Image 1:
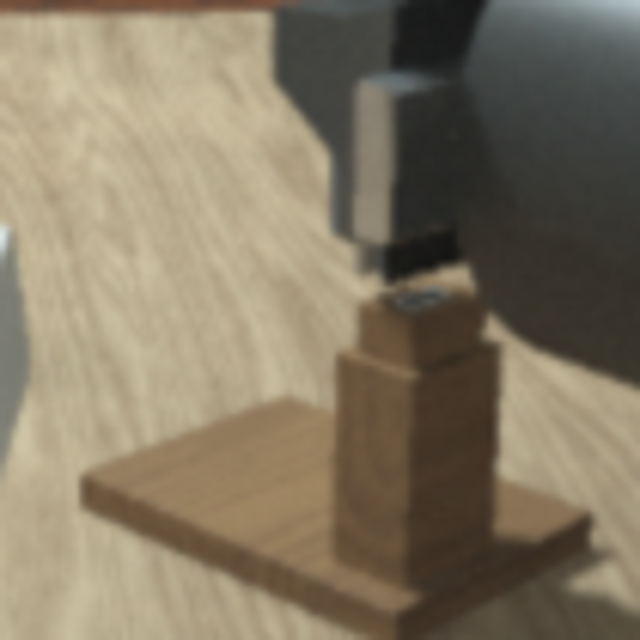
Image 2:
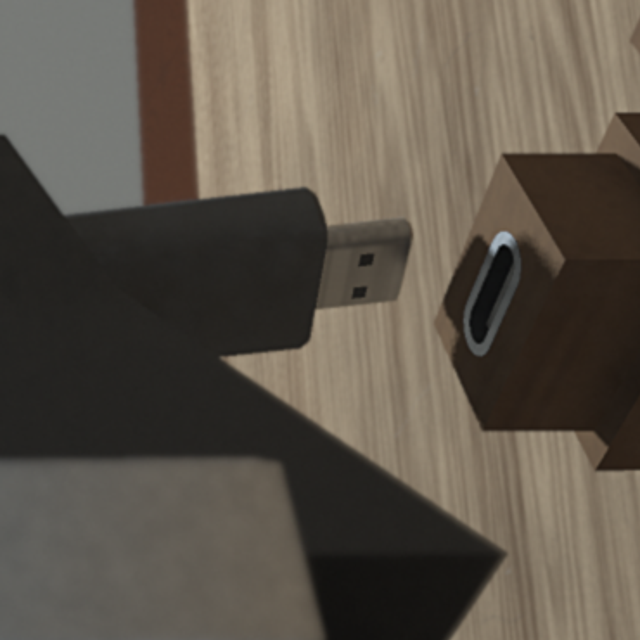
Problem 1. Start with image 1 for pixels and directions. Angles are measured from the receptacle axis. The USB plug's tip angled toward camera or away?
away
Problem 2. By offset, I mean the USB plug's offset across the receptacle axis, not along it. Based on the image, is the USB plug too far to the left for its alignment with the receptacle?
Yes
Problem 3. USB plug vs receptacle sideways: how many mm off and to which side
7.0 mm, left
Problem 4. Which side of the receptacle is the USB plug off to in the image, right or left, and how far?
Left, 7.0 mm
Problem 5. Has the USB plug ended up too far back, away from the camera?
Yes
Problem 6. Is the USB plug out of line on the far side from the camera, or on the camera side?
On the far side from the camera, 2.5 mm.
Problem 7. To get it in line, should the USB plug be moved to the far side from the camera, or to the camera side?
To the camera side, 2.5 mm.
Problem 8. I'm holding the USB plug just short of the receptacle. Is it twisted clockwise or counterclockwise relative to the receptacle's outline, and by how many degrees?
Clockwise, 4 degrees.
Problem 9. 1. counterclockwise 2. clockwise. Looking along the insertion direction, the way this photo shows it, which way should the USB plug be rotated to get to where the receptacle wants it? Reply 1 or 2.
1
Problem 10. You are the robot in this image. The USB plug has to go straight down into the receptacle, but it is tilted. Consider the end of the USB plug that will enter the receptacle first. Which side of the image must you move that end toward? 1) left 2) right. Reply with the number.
1
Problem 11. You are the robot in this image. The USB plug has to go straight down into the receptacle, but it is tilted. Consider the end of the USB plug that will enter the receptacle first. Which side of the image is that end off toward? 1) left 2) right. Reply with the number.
2
